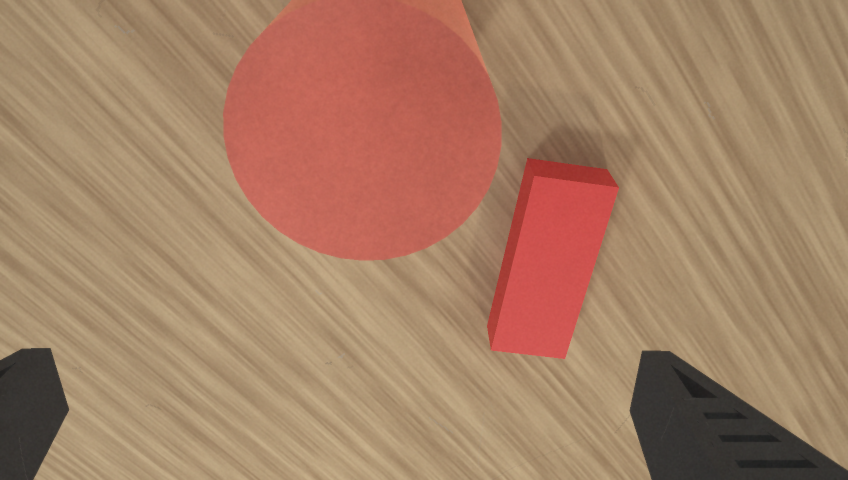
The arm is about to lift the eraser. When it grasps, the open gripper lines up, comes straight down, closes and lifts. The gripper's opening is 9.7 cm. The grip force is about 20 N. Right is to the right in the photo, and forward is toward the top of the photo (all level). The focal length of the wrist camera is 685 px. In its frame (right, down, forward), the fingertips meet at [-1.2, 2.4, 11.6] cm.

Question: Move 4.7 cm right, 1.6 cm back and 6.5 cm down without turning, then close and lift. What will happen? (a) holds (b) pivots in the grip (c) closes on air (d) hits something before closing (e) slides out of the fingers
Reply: a
